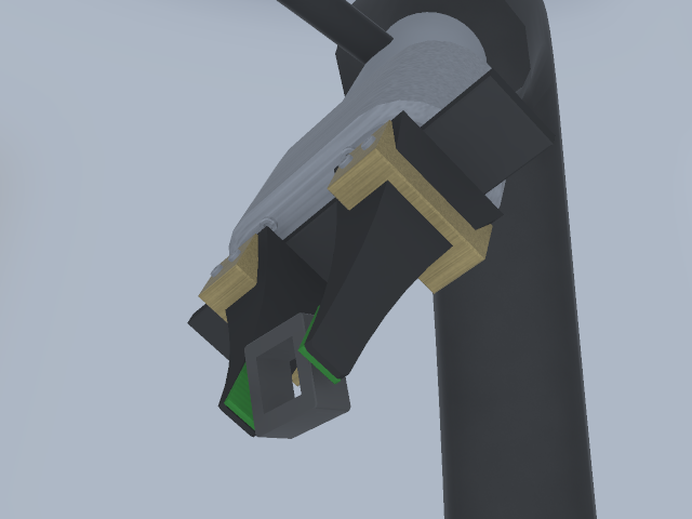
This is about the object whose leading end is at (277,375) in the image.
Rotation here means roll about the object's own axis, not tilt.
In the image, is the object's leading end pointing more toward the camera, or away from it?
toward

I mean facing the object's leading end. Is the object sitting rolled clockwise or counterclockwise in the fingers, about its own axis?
clockwise
